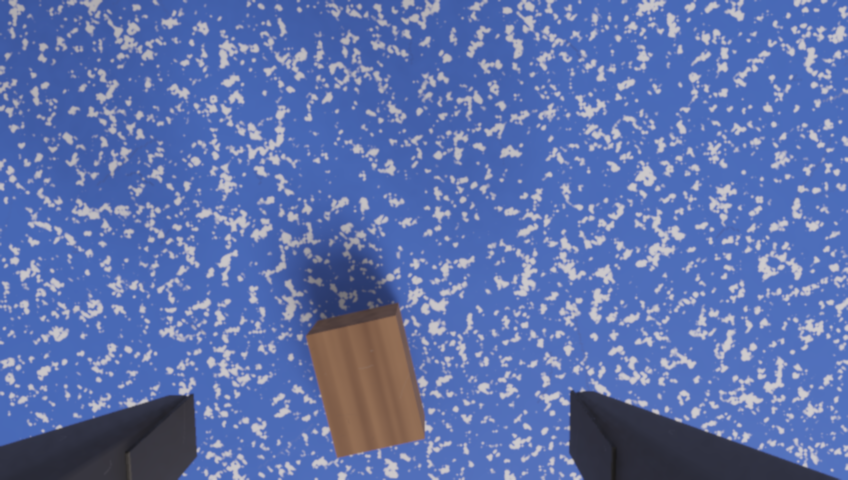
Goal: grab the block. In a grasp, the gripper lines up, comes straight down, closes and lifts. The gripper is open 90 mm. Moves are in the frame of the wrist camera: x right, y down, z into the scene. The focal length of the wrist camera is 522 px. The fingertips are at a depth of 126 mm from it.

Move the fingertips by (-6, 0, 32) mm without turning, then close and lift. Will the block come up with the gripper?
Yes
